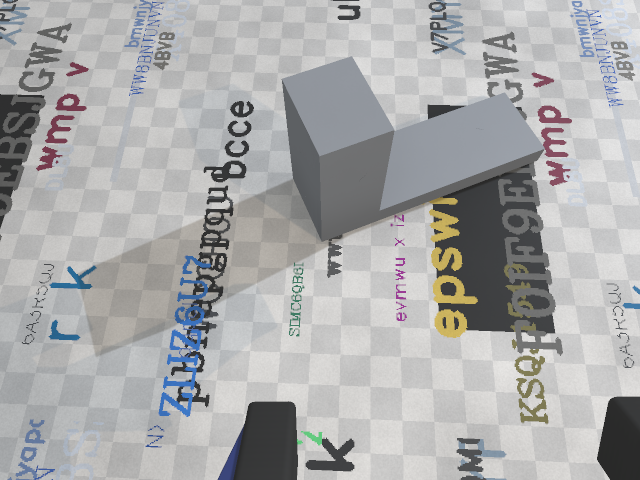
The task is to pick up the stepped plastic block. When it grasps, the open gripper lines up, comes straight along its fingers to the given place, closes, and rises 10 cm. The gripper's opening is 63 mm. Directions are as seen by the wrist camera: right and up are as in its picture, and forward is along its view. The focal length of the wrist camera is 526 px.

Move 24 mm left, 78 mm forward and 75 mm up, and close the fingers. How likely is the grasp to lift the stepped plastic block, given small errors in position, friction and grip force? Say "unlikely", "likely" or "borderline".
unlikely

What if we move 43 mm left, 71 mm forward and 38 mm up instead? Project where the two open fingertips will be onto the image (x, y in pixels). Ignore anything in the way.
[181, 247] and [365, 244]

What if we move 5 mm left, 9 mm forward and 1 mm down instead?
[278, 422] and [559, 419]

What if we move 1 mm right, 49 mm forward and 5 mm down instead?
[306, 391] and [516, 388]

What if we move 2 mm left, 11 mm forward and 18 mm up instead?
[292, 337] and [569, 333]
